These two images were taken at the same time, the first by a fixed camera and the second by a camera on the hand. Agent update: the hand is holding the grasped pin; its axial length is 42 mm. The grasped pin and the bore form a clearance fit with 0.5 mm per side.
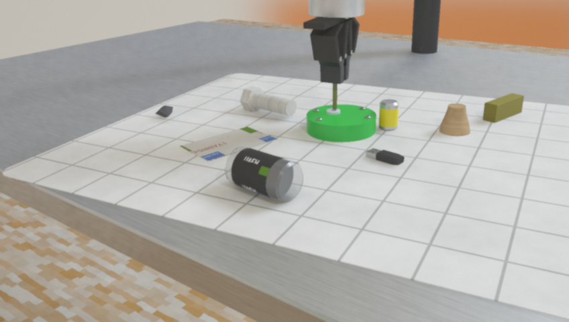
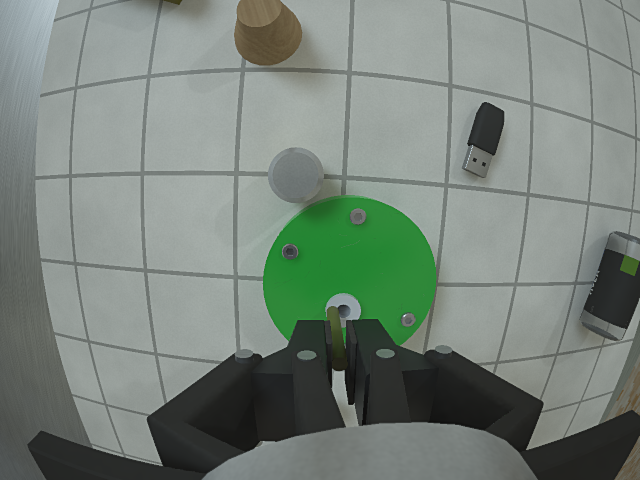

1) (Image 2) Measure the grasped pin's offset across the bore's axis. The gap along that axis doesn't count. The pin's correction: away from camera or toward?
Away from the camera.
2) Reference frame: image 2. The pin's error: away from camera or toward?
Toward the camera.
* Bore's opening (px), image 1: (333, 110)
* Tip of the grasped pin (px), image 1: (334, 109)
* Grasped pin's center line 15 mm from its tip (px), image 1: (334, 95)
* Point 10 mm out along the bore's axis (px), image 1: (333, 101)
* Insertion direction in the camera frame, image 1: [0.03, 0.92, 0.39]
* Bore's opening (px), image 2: (343, 311)
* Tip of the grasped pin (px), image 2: (332, 311)
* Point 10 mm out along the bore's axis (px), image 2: (345, 321)
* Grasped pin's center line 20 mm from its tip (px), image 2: (335, 332)
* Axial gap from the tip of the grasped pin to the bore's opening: 0.1 mm
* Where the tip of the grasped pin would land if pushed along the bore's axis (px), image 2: (332, 311)
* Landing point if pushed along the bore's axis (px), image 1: (334, 109)
